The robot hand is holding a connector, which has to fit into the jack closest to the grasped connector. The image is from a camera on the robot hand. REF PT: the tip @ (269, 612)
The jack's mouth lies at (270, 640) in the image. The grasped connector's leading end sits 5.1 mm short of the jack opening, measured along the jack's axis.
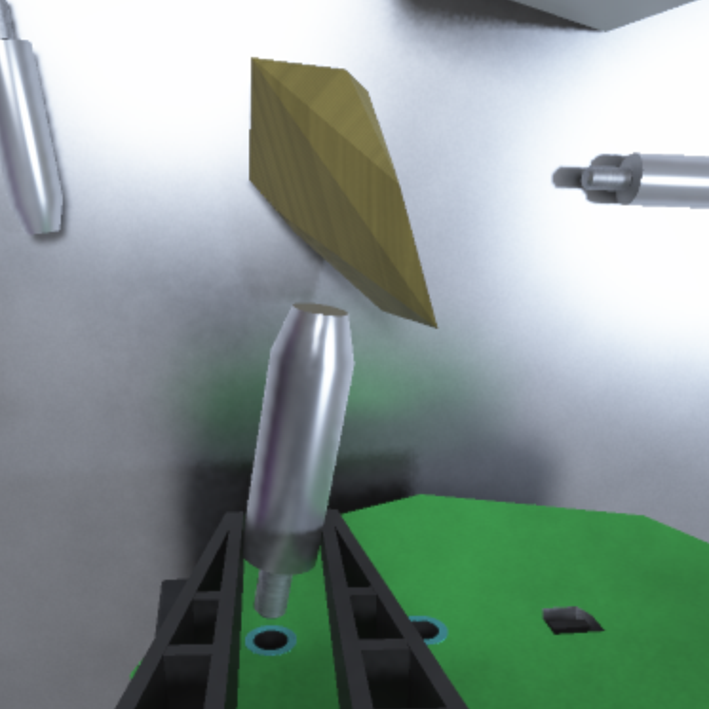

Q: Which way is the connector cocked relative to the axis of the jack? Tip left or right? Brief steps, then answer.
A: Tip at (269, 612)
50 mm back along its center line: (319, 317)
If it were straight, that would be at (256, 313)
The difference has a component of 62.0 px right
At about 6.94 px/mm, that's 62.0 / 6.94 = 8.9 mm
Its tail end leans asin(8.9 / 50) = 10° that way, so its tip points left
So: left
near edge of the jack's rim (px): (271, 650)
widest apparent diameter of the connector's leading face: 23 px
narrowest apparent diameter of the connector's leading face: 13 px
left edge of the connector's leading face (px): (257, 611)
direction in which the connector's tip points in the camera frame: [-0.14, 0.92, 0.36]
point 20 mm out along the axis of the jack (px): (266, 533)
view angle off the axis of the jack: 56°
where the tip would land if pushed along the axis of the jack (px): (270, 638)
